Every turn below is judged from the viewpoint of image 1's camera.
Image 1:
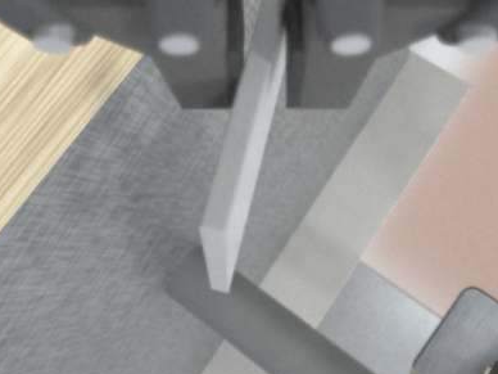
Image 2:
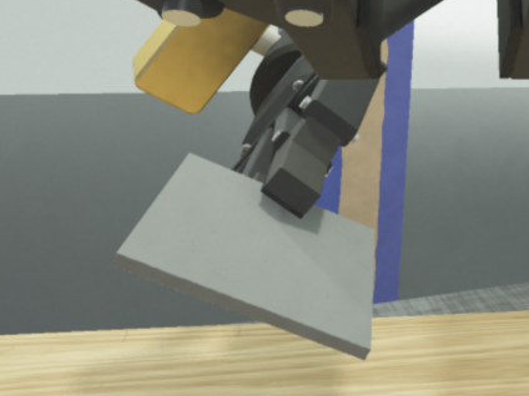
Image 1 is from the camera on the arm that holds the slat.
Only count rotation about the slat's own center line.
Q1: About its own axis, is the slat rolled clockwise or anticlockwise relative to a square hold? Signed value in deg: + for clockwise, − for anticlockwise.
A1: 13
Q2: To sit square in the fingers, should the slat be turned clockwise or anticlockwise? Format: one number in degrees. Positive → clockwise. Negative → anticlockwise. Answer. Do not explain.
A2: -13
